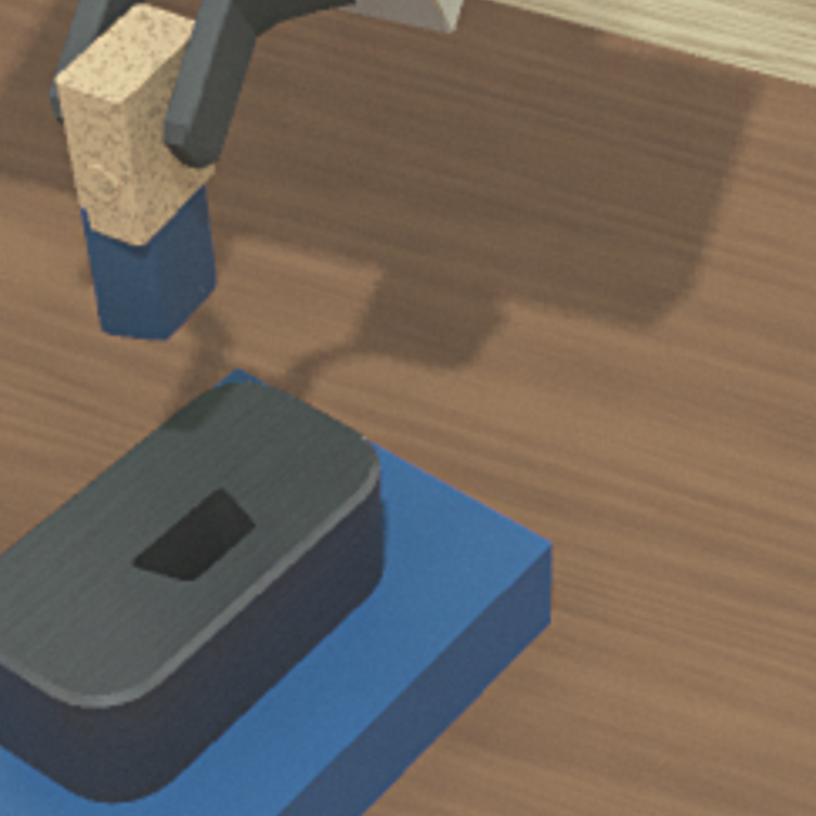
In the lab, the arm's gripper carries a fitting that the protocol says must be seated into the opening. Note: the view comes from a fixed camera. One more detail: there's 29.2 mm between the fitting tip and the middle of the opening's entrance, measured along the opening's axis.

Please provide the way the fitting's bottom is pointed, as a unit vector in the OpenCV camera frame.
[-0.05, 0.70, 0.72]

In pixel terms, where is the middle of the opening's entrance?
[199, 539]

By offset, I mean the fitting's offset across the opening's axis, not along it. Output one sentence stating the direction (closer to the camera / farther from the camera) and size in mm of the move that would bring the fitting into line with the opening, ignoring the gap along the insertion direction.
Move it 13.9 mm closer to the camera.

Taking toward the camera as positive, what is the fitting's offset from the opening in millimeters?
-13.9 mm

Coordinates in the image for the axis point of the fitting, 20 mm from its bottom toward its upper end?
[147, 180]

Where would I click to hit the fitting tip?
[165, 303]

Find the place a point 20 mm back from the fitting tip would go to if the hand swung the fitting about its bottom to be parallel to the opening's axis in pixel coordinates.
[149, 180]

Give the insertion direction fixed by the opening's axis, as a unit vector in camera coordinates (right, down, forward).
[-0.06, 0.70, 0.72]

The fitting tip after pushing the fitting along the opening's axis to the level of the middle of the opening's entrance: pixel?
[185, 464]

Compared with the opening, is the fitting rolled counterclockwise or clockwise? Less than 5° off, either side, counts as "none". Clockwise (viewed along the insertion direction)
counterclockwise

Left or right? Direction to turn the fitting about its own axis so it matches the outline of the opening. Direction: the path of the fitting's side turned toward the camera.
left

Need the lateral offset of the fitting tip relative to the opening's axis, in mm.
13.9
